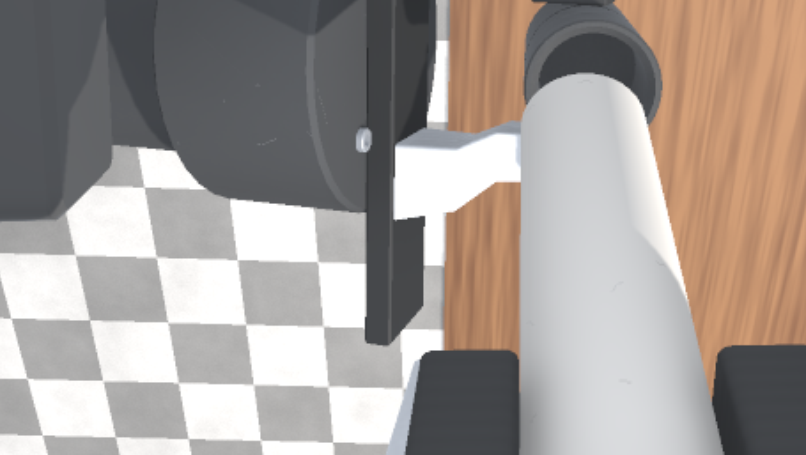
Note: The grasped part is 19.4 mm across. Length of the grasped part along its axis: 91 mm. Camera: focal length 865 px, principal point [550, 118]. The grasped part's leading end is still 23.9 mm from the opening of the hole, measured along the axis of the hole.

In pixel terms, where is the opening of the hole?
[593, 88]
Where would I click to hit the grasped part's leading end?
[583, 128]
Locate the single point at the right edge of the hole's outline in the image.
[648, 88]
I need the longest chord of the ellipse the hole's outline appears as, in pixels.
110 px
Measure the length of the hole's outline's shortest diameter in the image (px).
107 px
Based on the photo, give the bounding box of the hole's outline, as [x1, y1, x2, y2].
[538, 34, 647, 141]
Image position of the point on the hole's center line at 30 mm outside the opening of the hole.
[607, 131]
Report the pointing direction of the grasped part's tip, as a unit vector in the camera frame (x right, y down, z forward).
[-0.03, -0.52, 0.85]
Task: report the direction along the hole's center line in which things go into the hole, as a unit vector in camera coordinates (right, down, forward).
[-0.02, -0.25, 0.97]
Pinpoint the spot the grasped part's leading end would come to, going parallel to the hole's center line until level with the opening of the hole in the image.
[575, 94]
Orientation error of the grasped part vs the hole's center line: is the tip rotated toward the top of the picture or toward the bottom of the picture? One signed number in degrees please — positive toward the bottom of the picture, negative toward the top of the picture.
-17
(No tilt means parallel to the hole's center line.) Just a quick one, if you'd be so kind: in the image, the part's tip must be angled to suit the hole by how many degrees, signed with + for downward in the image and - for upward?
+17°
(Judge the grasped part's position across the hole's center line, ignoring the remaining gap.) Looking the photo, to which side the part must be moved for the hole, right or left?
Right
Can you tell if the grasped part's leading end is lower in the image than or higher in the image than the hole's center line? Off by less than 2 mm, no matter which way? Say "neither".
neither
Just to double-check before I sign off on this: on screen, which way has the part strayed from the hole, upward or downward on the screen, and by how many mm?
Downward, 1.1 mm
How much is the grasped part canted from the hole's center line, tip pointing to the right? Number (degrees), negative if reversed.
0
